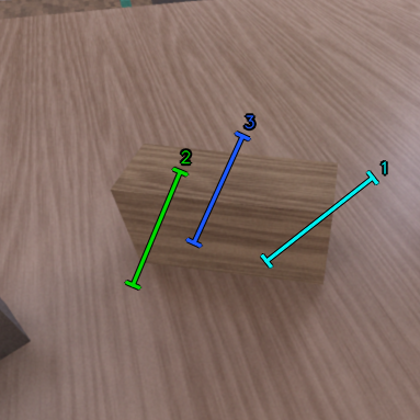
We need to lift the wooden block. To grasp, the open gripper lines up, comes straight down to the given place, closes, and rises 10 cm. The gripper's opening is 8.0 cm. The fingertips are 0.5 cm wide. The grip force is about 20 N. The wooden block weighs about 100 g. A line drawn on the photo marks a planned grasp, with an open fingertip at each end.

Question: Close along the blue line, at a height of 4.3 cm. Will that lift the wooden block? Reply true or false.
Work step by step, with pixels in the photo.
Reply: Open fingertips: (194, 242) and (242, 136)
Way in: clear.
The fingers overlap it by 0.5 cm from their tips.
Width at the pads: 3.6 cm
Once gripped, the pads press on it head-on.
Weight: about 100 g
Center of mass: (234, 215), 0.5 cm horizontally from the middle of where it's gripped
The pads can hold that.
Answer: true
